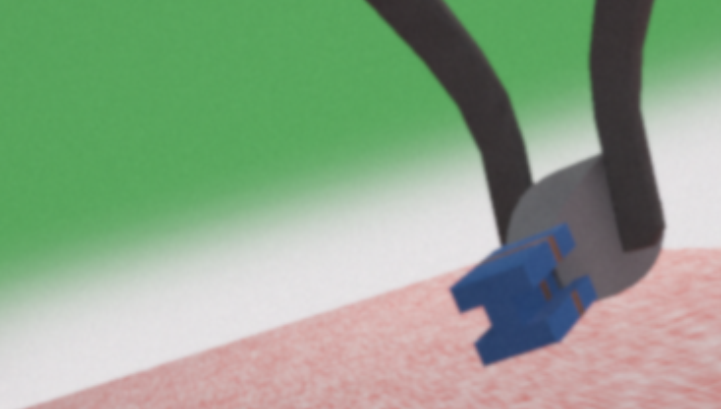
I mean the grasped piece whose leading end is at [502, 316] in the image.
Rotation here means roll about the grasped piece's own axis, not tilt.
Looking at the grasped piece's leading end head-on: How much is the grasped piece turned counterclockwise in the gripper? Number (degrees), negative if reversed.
5
